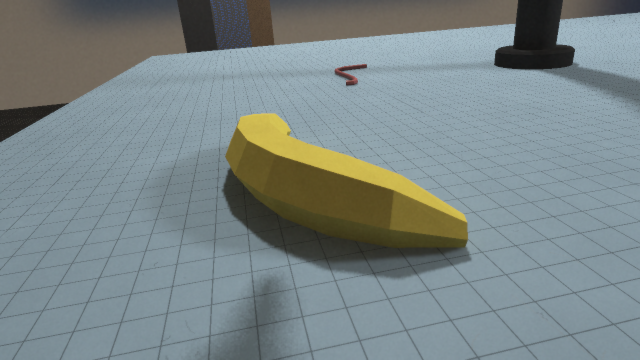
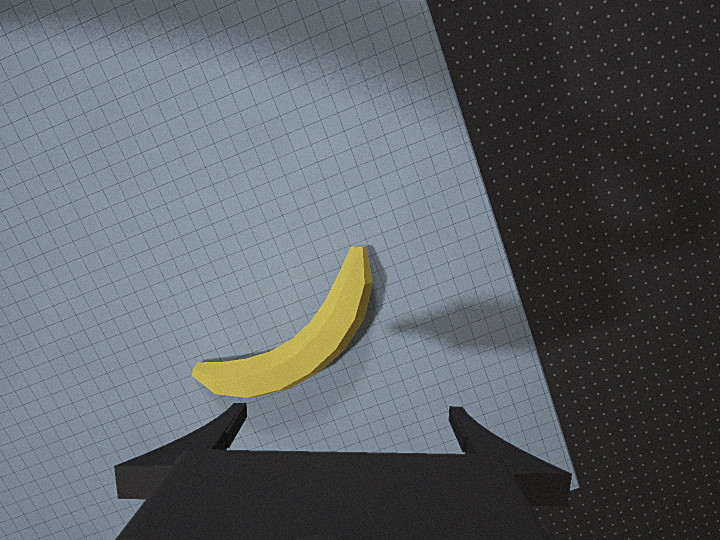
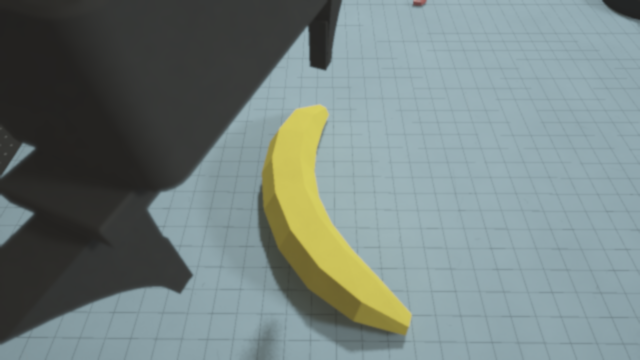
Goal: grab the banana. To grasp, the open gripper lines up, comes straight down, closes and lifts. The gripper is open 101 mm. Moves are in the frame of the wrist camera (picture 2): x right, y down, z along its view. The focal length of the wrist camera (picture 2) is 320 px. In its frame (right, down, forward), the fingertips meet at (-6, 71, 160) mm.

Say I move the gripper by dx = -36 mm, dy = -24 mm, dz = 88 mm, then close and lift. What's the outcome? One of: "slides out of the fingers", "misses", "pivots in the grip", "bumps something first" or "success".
slides out of the fingers

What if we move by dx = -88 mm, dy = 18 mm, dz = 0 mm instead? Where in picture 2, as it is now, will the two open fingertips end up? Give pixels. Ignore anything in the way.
(71, 445) and (273, 448)

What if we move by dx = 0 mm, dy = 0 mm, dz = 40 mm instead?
(269, 381) and (430, 384)

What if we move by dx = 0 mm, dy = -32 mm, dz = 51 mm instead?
(274, 326) and (427, 329)

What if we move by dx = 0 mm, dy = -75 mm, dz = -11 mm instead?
(239, 259) and (455, 262)
